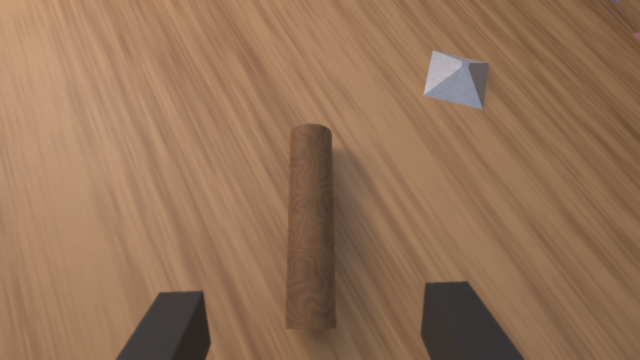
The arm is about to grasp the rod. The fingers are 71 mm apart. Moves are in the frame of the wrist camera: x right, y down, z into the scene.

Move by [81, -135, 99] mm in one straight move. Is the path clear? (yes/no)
yes
